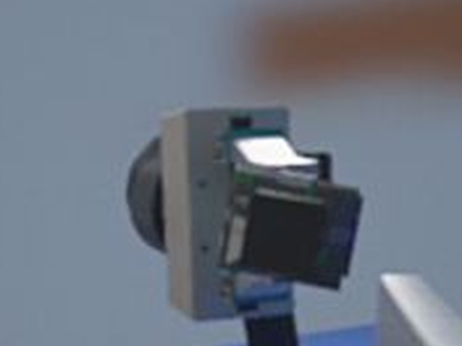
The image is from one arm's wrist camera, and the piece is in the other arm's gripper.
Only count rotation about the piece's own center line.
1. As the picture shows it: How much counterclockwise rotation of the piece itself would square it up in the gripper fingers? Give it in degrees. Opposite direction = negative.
12
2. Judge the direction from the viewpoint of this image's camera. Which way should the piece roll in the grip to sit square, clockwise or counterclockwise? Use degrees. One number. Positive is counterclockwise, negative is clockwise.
12
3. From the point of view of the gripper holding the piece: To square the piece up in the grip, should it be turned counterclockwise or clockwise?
Clockwise
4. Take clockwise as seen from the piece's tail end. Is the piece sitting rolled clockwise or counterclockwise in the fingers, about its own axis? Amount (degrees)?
12° counterclockwise
